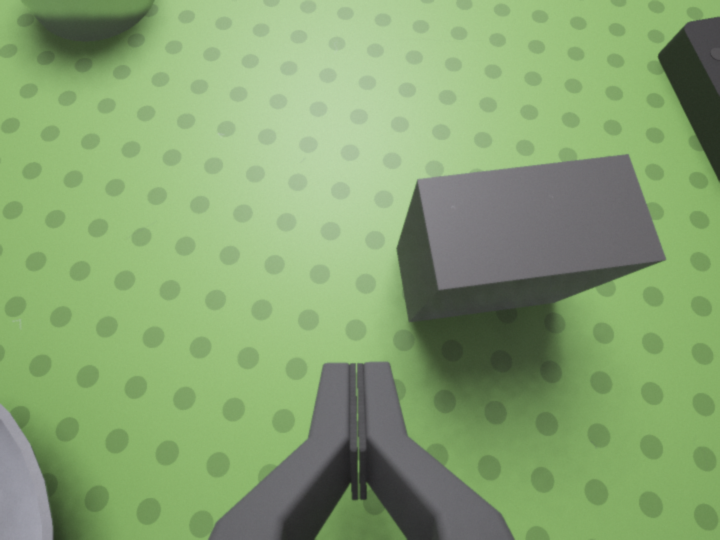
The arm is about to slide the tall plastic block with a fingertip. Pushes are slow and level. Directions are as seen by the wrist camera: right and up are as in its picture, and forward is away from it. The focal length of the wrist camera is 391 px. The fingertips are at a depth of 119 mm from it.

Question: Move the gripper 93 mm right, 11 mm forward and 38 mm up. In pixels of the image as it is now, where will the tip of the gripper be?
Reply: [636, 262]

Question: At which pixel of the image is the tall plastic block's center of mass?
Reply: [499, 252]

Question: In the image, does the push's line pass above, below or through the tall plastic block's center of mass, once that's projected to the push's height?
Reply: Below it

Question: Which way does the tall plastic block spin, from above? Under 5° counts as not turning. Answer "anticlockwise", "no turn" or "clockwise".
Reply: anticlockwise

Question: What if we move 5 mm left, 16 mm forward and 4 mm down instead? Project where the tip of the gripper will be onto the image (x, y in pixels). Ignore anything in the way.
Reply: [343, 383]

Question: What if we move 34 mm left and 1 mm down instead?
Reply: [243, 388]

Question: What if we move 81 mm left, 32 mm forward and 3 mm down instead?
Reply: [147, 369]

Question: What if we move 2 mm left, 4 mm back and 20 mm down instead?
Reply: [350, 457]
